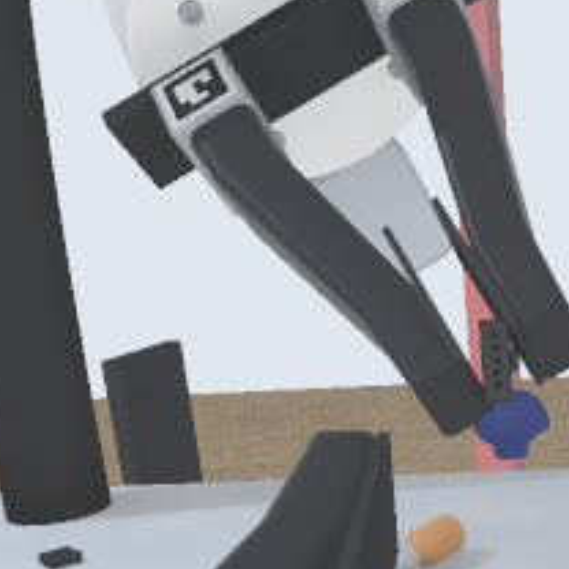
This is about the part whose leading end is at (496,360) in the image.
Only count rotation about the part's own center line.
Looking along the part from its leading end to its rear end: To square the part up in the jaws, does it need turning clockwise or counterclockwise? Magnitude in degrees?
26° counterclockwise
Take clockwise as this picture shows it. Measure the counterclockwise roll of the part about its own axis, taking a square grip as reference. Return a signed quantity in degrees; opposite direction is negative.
-26
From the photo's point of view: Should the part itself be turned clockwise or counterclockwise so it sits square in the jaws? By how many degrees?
26° counterclockwise
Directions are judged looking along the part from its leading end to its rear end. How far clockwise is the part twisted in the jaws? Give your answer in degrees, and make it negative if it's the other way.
26
